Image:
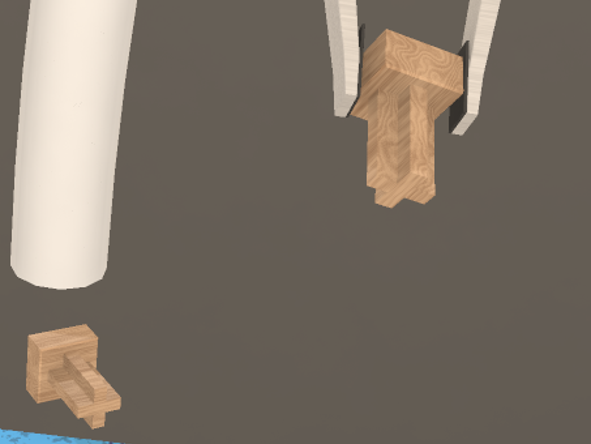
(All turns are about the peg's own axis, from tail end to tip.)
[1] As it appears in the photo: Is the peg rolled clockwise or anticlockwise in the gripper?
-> Clockwise
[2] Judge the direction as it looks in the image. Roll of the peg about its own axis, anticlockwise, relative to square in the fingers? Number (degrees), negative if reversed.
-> -16
